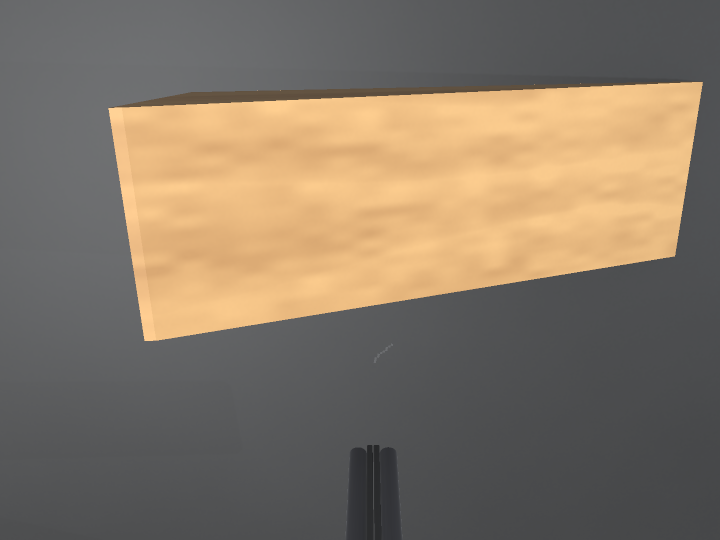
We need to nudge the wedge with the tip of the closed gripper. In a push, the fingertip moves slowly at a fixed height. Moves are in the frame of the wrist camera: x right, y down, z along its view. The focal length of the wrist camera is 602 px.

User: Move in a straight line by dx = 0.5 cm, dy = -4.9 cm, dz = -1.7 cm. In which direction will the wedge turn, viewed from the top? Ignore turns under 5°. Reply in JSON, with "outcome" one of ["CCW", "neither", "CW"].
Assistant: {"outcome": "CCW"}

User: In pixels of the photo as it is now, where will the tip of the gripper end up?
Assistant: (401, 262)

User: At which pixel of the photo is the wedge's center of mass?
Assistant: (369, 190)

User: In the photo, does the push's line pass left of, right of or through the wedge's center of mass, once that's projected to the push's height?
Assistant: Right of it

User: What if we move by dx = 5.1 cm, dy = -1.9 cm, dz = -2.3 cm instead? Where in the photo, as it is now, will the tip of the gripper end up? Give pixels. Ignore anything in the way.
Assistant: (652, 423)

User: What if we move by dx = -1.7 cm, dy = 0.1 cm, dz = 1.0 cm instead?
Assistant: (302, 471)

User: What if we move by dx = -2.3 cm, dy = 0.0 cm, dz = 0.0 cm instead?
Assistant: (268, 483)
